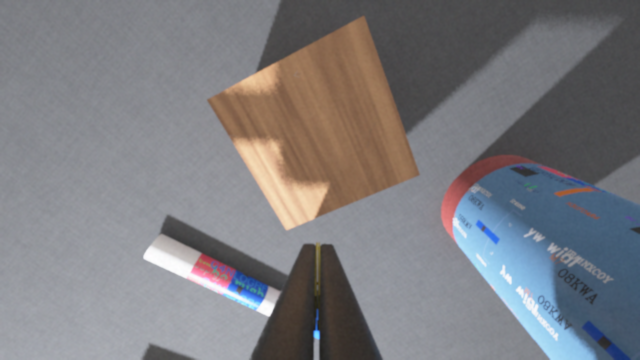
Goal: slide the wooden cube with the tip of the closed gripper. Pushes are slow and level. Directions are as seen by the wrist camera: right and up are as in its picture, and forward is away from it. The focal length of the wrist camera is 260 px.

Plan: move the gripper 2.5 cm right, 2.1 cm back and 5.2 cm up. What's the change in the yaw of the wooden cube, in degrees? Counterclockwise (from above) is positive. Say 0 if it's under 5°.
29

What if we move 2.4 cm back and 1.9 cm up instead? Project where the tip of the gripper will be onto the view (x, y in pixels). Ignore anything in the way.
[317, 224]

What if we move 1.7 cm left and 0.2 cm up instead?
[281, 254]

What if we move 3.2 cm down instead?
[317, 330]

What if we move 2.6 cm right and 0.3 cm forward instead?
[374, 256]

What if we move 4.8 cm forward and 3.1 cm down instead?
[318, 284]
